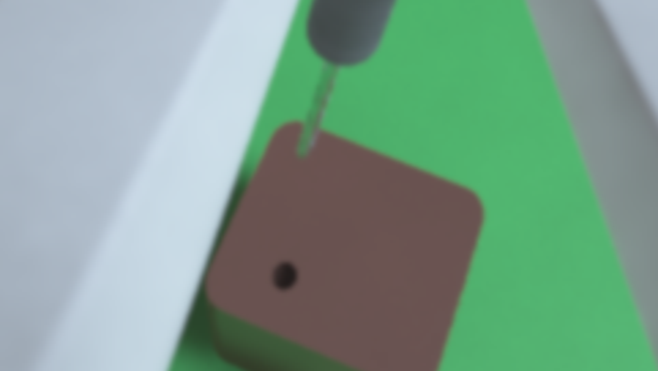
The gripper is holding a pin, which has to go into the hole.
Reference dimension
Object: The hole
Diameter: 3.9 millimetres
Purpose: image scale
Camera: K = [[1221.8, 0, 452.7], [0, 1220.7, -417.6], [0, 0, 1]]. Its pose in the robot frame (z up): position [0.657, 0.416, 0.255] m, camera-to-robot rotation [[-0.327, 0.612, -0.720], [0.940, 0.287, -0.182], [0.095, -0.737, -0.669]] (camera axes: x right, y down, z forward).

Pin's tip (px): (300, 158)
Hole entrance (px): (284, 275)
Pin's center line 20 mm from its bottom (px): (325, 86)
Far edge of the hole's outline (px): (284, 261)
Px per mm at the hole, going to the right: 6.9
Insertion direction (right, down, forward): [-0.10, 0.74, 0.67]
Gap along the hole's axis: 40 mm
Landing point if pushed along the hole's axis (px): (297, 272)
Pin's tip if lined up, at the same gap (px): (285, 162)
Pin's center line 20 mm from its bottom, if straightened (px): (303, 85)

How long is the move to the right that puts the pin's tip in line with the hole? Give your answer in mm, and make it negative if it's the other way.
-2

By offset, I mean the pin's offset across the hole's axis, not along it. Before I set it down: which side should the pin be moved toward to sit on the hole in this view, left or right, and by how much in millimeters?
Left, 2 millimeters

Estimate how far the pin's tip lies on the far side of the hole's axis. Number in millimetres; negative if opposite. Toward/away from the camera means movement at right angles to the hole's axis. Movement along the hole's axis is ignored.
0

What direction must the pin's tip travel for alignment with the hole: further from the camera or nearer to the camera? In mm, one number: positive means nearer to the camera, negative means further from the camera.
0

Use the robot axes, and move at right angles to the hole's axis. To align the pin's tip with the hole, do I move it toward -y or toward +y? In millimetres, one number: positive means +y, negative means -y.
-2

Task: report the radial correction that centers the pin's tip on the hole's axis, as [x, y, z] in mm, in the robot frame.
[1.1, -1.6, 0.0]

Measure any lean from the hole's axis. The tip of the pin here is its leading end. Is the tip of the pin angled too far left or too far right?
Too far left

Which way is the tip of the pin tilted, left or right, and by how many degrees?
Left, 7.2 degrees

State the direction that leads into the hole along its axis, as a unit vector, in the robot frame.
[0.00, 0.00, -1.00]
